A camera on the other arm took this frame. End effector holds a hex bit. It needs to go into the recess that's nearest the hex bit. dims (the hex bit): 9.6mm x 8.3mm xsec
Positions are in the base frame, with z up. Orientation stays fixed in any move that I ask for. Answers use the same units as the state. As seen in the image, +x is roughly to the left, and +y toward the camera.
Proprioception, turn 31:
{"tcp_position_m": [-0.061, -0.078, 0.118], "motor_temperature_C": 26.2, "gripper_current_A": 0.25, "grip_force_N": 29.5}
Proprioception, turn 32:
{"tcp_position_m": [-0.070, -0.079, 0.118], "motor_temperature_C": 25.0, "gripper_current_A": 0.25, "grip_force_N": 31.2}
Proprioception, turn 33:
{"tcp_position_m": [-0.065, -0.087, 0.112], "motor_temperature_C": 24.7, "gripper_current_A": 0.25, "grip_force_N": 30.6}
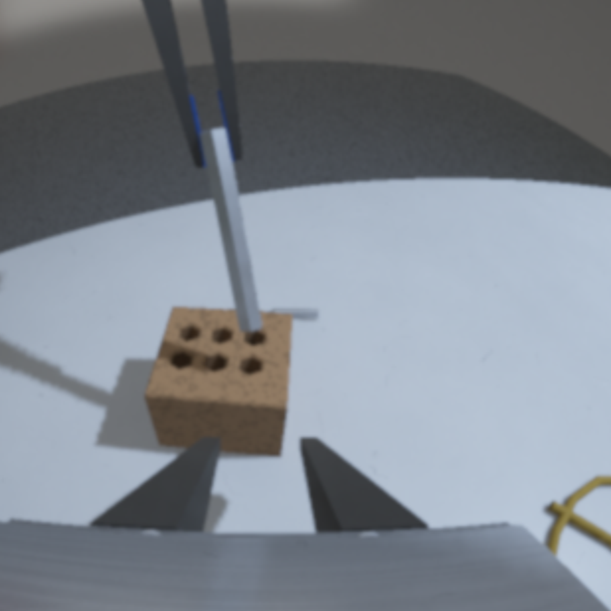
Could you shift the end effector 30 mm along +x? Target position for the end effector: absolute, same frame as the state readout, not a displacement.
[-0.035, -0.087, 0.112]
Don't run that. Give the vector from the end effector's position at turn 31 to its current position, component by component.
[-0.004, -0.009, -0.006]
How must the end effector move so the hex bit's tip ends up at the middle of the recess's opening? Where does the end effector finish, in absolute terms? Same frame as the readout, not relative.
[-0.065, -0.087, 0.092]
